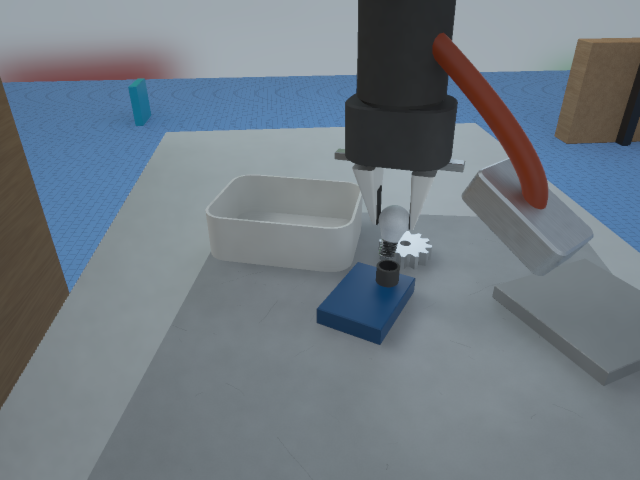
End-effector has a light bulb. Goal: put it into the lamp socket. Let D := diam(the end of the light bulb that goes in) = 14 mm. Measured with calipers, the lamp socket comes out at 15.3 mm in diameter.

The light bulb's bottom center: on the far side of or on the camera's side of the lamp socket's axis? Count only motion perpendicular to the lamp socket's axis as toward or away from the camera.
Camera's side
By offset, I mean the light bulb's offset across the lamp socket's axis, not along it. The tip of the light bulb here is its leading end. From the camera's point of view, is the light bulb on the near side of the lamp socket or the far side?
The near side.
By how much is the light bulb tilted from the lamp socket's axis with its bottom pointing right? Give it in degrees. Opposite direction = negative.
-8
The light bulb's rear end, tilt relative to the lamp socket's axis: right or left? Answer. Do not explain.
Right
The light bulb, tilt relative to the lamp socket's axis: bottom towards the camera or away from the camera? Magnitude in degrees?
Towards, 13°
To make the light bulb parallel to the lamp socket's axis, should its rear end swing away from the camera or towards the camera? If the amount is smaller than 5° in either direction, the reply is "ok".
Towards
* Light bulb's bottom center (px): (386, 255)
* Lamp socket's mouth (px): (388, 265)
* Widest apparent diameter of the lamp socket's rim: 19 px
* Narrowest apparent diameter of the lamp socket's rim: 10 px
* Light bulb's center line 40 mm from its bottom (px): (397, 207)
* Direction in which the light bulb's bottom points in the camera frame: [-0.17, 0.93, 0.32]
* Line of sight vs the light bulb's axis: 71°
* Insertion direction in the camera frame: [0.00, 0.87, 0.50]
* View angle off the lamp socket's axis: 57°
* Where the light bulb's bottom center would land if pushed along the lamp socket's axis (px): (385, 267)
